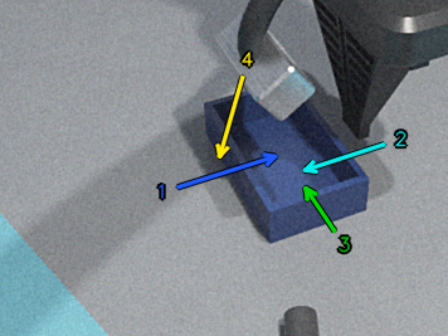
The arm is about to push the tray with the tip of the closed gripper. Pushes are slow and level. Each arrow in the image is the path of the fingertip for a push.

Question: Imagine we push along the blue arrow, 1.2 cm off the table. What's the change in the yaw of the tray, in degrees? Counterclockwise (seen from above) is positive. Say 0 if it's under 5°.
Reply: 0
